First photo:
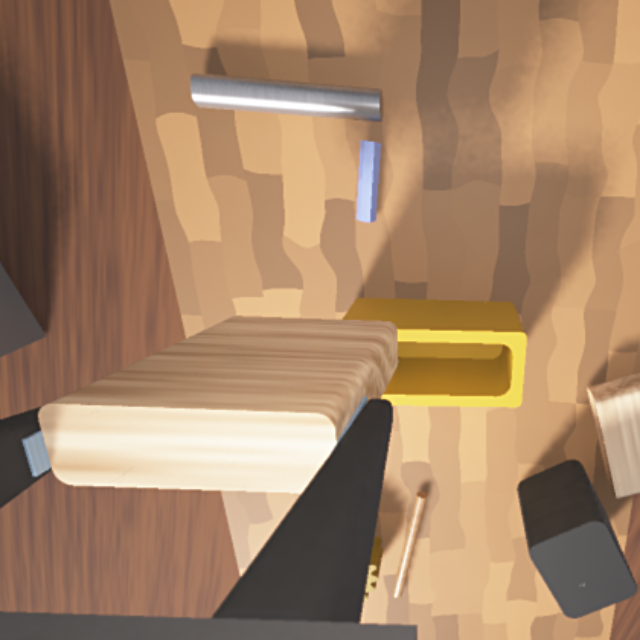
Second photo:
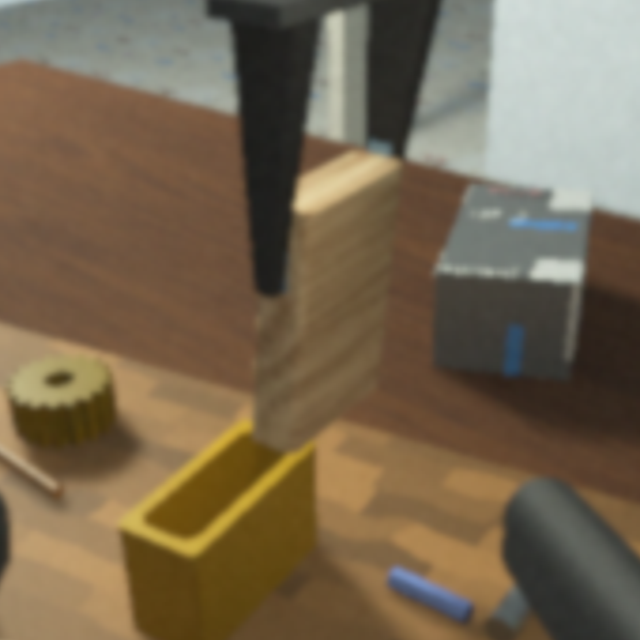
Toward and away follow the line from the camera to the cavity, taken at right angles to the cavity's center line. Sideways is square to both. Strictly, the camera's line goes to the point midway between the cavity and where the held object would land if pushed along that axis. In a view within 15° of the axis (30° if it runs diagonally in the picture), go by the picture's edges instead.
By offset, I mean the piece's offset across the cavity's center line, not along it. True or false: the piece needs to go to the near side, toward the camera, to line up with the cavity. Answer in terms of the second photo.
True
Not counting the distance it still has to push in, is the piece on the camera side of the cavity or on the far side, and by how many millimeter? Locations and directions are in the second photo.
On the far side, 25.2 mm.
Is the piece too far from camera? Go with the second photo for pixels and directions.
Yes
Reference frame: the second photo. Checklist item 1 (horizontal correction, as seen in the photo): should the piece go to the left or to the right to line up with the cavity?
Left
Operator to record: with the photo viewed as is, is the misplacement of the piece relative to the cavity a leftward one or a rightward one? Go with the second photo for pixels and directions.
Rightward
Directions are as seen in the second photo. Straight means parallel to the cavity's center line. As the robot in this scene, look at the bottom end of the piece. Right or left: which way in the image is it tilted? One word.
left
